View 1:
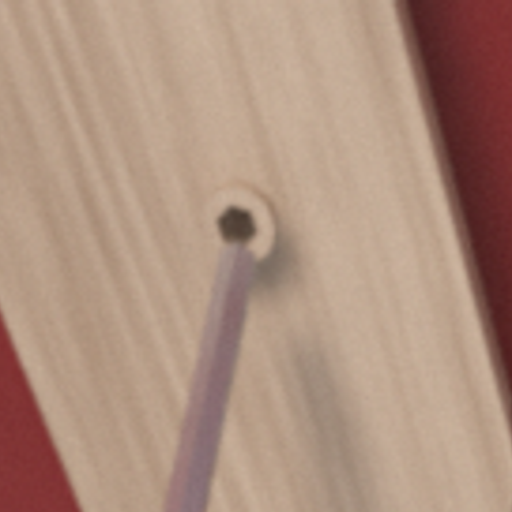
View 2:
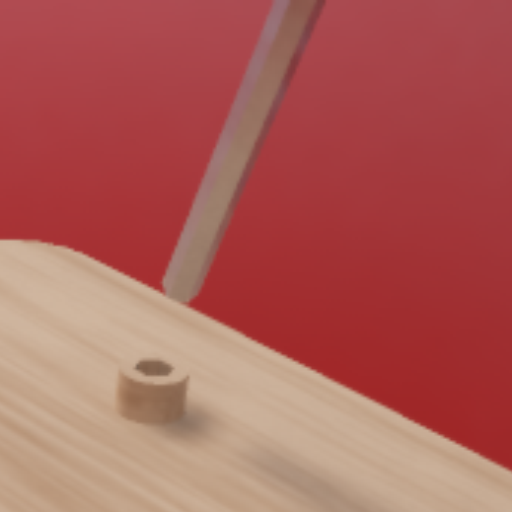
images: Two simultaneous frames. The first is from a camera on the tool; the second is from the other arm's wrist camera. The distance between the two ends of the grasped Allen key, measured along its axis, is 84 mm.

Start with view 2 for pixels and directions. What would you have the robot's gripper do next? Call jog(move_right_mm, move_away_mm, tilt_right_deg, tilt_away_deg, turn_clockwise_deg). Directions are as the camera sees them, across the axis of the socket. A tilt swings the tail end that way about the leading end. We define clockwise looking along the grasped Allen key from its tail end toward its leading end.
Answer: jog(-1.4, 0.6, -10, 28, -19)
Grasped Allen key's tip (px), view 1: (239, 257)
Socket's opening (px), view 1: (237, 226)
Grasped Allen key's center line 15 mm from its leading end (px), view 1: (213, 379)
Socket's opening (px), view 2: (154, 368)
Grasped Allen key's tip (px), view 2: (179, 289)
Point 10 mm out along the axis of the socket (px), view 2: (166, 262)
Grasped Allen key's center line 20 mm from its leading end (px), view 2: (247, 127)
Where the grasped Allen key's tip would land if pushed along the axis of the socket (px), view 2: (168, 372)
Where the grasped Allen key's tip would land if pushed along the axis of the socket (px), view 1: (248, 242)
